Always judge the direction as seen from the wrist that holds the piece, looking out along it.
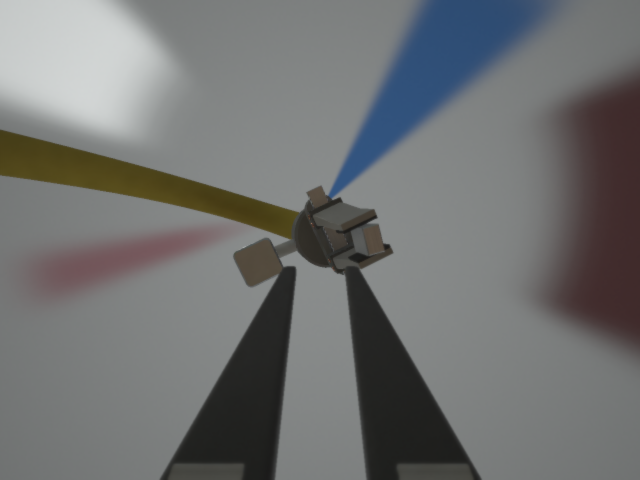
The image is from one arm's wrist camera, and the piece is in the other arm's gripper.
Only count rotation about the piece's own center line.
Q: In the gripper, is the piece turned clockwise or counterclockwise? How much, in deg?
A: 10° counterclockwise
